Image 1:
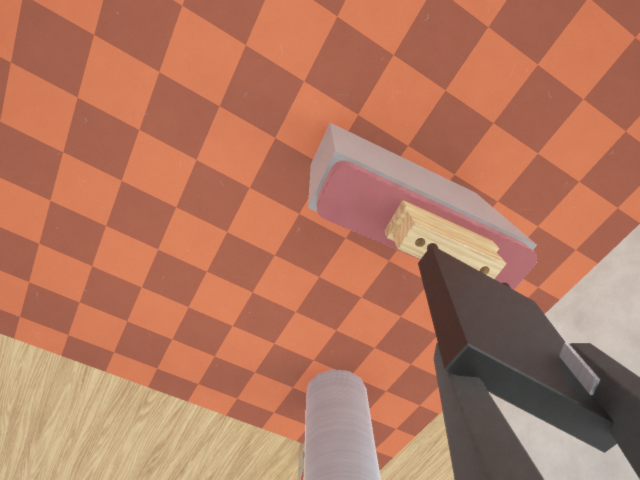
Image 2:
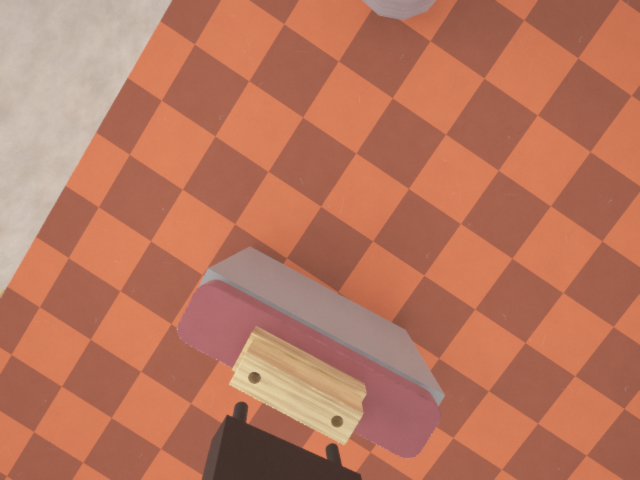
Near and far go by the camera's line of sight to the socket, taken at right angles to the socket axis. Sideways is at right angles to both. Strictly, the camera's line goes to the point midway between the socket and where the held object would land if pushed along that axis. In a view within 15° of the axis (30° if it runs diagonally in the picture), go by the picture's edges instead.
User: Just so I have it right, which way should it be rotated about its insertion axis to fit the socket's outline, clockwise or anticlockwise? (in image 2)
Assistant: Anticlockwise

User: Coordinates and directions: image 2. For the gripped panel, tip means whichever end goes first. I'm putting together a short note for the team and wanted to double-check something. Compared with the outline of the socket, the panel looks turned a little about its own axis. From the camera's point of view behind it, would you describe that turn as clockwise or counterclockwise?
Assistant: Clockwise

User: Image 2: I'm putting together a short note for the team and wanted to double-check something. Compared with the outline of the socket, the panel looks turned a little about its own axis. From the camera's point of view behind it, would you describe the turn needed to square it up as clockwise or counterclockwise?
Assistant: Counterclockwise

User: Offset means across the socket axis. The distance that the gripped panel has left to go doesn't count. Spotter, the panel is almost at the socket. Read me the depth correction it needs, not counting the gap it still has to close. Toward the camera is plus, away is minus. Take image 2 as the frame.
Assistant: +2.9 mm

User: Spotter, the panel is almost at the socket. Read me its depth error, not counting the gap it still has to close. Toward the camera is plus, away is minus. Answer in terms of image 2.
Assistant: -2.9 mm

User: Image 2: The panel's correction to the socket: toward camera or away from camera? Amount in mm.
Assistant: Toward camera, 2.9 mm.

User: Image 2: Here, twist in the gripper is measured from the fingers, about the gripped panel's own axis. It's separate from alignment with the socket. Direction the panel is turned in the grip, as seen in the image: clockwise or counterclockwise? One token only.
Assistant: clockwise

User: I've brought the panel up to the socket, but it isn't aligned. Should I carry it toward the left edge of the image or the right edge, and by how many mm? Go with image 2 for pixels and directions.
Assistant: The right edge, 1.2 mm

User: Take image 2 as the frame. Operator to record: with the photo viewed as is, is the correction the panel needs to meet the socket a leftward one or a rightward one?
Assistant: Rightward

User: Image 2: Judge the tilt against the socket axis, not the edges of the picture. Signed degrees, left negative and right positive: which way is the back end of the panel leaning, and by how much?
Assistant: +8.5°

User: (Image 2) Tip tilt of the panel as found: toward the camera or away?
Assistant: As found, the tip is tilted 3.1° toward the camera.

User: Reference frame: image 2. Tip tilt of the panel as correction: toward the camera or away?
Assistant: As correction, the tip should be tilted 3.1° away from the camera.

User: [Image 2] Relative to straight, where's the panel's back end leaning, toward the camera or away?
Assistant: It's leaning away from the camera.
